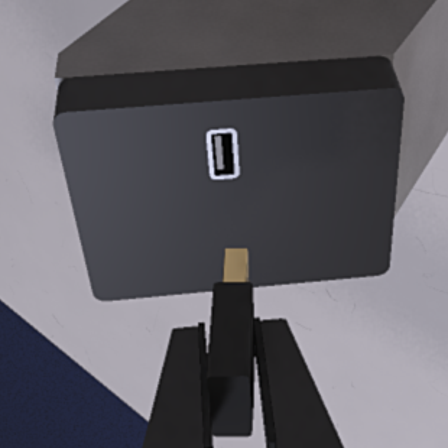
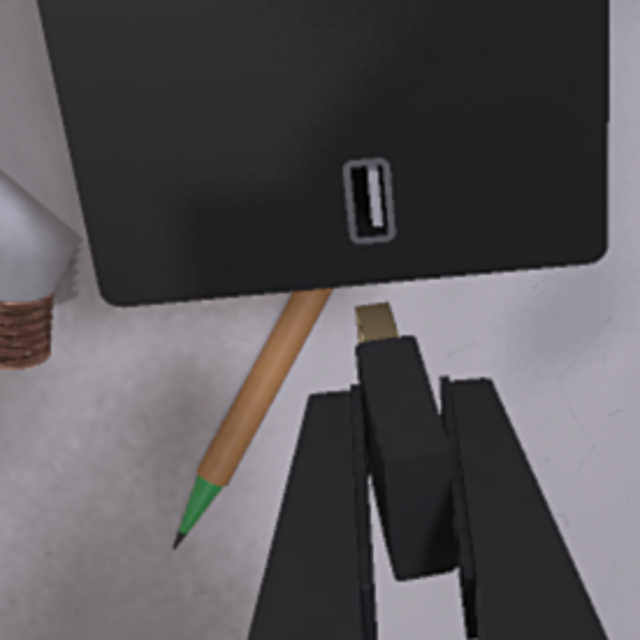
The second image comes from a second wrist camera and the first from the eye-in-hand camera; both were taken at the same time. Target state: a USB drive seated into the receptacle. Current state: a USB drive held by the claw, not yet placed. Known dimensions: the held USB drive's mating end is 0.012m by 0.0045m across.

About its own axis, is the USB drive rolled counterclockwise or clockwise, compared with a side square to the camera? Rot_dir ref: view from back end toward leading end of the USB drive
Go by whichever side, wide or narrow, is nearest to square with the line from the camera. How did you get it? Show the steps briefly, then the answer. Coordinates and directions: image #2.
Across its leading end, its midline runs from [358, 344] to [392, 338]
Square to the camera, that would run from [358, 346] to [392, 337]
So it's rolled about 8° clockwise
So: Clockwise
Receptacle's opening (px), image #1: [223, 154]
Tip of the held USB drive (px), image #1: [237, 269]
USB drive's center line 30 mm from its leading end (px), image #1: [231, 387]
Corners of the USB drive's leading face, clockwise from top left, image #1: [224, 247], [247, 247], [249, 289], [227, 289]
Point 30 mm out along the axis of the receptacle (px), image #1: [231, 240]
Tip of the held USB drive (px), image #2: [375, 341]
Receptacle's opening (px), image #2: [369, 201]
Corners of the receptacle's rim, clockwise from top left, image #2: [349, 166], [382, 163], [389, 235], [356, 238]
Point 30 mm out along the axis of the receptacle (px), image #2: [377, 310]
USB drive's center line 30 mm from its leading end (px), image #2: [414, 492]
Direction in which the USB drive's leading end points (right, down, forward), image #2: [-0.23, -0.50, 0.84]
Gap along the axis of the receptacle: 38.0 mm
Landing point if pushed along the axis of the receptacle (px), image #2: [365, 198]
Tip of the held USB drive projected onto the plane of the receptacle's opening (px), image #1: [225, 156]
